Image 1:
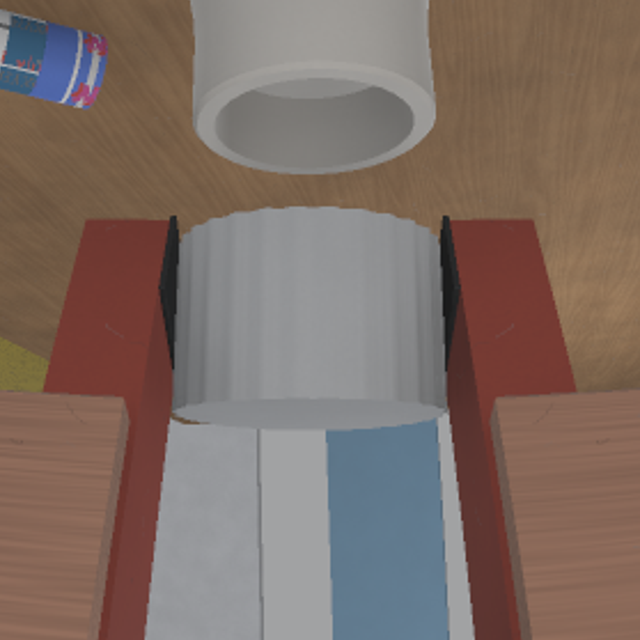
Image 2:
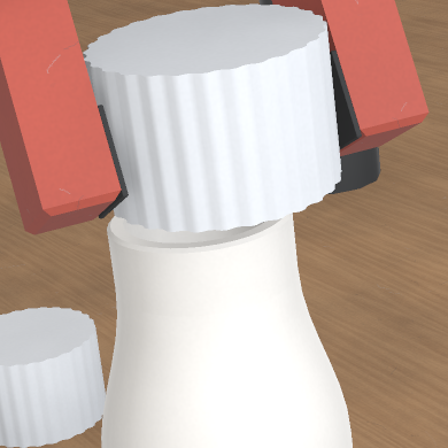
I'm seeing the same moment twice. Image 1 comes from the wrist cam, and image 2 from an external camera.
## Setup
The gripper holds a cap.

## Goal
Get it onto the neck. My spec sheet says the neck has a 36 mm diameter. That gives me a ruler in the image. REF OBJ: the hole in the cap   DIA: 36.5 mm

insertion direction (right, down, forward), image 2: [0.11, 0.94, 0.34]
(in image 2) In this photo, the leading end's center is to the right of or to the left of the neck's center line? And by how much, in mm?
5.2 mm right
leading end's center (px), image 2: [223, 184]
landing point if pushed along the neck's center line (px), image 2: [231, 247]
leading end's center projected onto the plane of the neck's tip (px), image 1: [307, 181]
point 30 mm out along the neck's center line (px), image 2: [180, 63]
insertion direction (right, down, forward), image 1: [-0.03, -0.88, 0.47]
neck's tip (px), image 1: [314, 127]
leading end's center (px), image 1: [309, 249]
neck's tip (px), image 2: [198, 214]
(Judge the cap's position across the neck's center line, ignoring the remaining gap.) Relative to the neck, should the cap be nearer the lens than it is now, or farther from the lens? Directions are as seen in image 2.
Farther
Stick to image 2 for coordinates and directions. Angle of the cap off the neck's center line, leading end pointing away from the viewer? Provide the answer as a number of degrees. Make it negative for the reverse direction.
2
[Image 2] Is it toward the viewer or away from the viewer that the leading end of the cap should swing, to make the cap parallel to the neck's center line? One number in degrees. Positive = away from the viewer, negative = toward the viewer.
-2
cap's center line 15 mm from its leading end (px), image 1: [309, 340]
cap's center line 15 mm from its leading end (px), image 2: [213, 104]
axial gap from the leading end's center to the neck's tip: 12.1 mm
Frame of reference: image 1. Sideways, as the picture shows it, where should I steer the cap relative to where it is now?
Further right
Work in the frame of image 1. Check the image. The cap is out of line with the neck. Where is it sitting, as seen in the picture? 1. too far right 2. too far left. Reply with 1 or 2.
2
